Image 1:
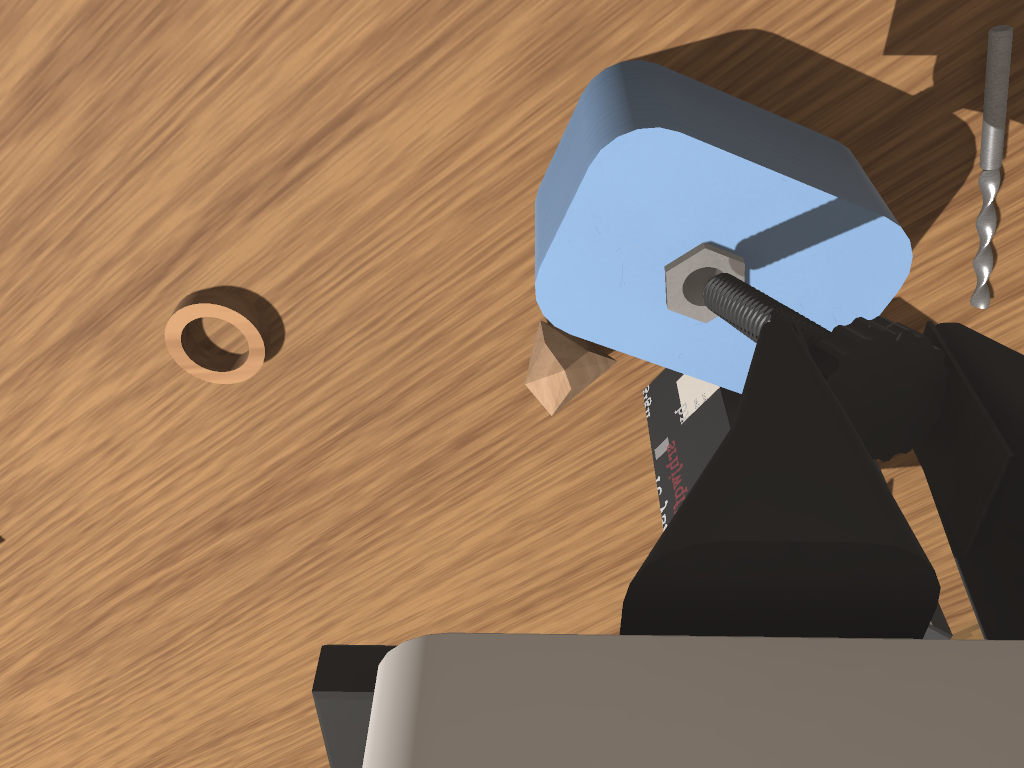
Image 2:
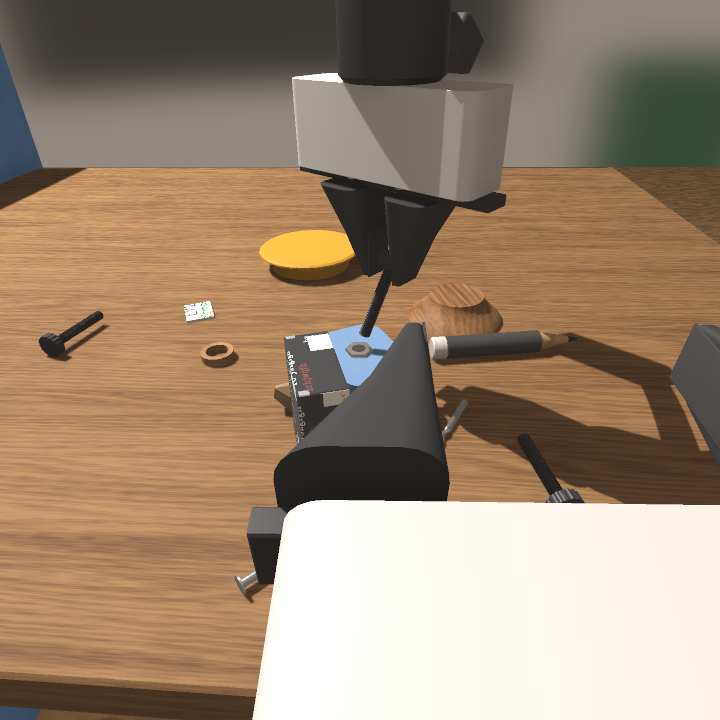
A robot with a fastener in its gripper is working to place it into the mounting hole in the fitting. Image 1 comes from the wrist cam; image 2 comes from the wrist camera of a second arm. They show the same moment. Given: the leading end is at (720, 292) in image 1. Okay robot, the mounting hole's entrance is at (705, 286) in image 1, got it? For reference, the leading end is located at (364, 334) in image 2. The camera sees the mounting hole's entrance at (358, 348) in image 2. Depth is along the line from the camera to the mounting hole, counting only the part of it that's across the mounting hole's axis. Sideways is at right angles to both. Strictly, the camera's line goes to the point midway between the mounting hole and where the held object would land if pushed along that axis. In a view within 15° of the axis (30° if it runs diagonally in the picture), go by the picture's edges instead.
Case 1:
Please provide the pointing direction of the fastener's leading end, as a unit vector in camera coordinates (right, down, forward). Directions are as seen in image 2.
[-0.33, 0.83, 0.45]
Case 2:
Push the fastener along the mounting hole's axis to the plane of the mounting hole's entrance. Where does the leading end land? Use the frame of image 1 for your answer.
(713, 268)
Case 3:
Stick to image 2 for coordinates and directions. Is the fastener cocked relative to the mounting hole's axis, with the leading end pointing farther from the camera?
no
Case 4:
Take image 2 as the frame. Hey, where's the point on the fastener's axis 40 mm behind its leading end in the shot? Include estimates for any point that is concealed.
(385, 280)
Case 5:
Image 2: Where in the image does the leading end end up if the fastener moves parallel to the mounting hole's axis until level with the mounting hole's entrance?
(364, 346)
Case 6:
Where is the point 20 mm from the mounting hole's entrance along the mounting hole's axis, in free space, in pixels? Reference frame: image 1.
(721, 344)
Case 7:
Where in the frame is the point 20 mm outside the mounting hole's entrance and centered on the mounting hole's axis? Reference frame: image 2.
(358, 321)
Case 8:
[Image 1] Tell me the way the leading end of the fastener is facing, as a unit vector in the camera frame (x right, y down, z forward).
[-0.18, -0.35, 0.92]
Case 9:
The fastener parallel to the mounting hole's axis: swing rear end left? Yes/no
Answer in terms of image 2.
yes
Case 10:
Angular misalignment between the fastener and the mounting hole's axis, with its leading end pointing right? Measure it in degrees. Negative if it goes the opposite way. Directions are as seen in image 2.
-20
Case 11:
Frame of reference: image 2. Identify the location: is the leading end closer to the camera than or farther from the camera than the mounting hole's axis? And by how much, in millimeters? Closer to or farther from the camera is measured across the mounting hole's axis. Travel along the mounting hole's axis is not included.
farther, 2 mm
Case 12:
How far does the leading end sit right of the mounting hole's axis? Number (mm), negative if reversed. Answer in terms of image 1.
3
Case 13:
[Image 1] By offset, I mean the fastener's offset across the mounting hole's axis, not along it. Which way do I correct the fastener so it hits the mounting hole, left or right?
left
